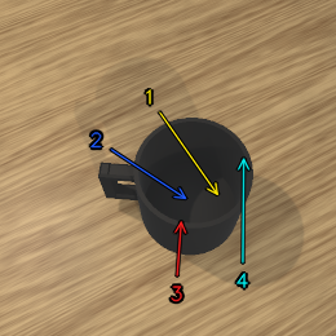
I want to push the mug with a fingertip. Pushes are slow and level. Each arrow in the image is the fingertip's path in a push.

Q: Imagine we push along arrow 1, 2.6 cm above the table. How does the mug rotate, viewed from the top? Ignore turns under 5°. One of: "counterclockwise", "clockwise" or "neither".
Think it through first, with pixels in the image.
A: The push goes from [159, 112] to [217, 194].
In the image, it goes mostly down.
The center of mass is at [183, 191].
The push's line passes right of the center of mass.
Pushing down, right of the center of mass, turns it clockwise.
Answer: clockwise
